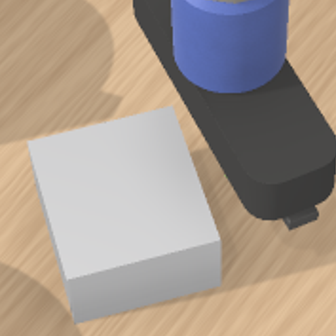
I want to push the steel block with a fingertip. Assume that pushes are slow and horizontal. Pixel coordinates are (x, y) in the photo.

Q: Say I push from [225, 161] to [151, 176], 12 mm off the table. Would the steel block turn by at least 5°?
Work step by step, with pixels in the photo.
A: In the photo, it goes mostly left.
The center of mass is at [124, 213]. Projected to the push's height, it's at [125, 222].
The push's line passes above the center of mass.
Pushing left, above the center of mass, turns it counterclockwise.
Answer: Yes
